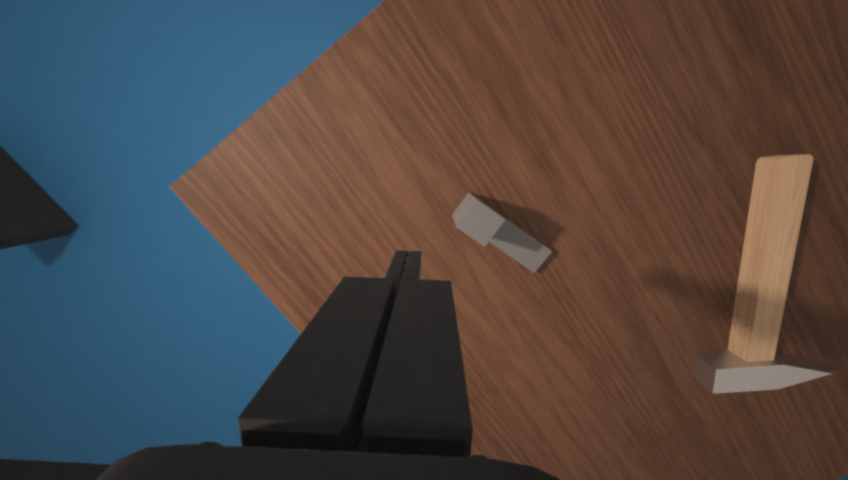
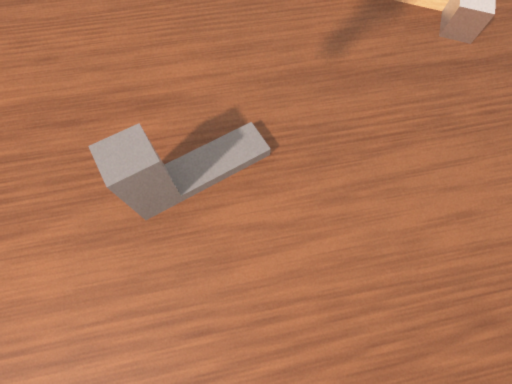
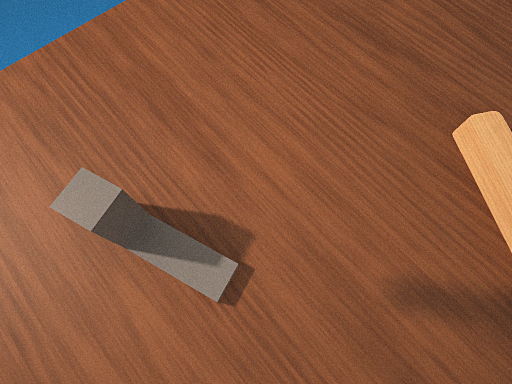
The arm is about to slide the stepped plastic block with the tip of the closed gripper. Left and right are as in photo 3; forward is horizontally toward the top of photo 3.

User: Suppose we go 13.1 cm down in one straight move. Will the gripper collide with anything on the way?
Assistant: No.
